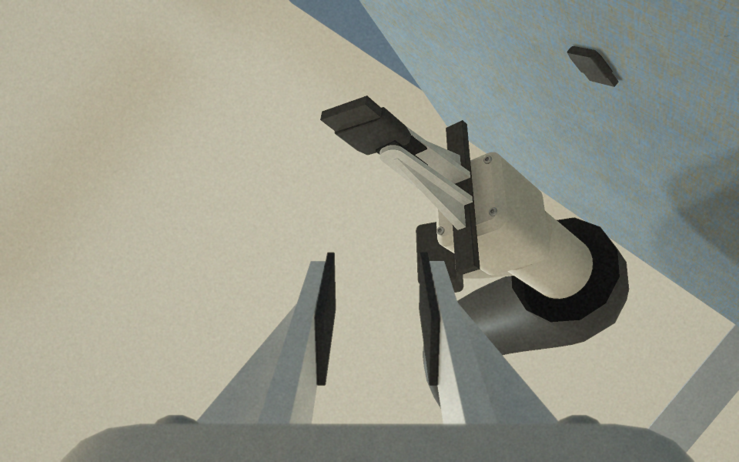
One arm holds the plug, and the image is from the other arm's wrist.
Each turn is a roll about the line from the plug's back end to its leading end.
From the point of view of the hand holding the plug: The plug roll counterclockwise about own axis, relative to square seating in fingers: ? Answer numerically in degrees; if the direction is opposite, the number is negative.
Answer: 9.4
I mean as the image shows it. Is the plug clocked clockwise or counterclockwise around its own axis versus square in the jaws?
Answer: Clockwise
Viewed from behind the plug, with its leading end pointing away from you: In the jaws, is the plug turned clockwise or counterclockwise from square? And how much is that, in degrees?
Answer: 9.4 deg counterclockwise
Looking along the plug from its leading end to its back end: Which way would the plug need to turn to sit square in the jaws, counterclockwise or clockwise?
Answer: Counterclockwise
